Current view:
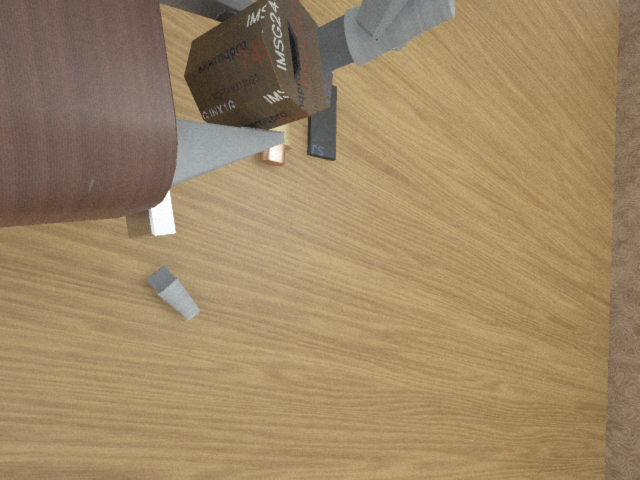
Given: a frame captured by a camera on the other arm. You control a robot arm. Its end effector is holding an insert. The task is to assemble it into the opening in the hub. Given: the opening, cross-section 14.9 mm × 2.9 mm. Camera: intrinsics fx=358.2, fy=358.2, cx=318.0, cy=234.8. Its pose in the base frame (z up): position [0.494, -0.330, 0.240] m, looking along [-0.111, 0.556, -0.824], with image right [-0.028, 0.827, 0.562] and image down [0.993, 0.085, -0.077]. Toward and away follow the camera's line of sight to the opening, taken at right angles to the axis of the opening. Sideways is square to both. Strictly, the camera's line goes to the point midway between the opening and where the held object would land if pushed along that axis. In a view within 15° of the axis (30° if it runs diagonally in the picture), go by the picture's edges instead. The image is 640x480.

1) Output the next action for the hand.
Shift the insert 3.1 mm up in the image. Then guide it straight in.
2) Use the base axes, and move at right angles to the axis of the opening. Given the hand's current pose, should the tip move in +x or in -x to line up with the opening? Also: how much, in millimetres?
-x, 2.4 mm
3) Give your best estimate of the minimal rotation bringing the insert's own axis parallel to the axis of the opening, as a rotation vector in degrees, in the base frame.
[0, 0, 0]
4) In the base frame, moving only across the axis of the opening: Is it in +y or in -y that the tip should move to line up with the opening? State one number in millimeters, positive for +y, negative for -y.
-1.9
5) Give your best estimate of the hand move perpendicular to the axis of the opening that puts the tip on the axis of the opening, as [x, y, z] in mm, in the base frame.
[-2.4, -1.9, 0.6]
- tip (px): [321, 52]
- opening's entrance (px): [294, 51]
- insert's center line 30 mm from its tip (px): [426, 6]
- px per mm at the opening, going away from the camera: 1.8
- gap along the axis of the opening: 8.1 mm
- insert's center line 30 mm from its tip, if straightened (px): [426, 6]
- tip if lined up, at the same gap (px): [317, 41]
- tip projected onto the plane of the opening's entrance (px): [299, 62]
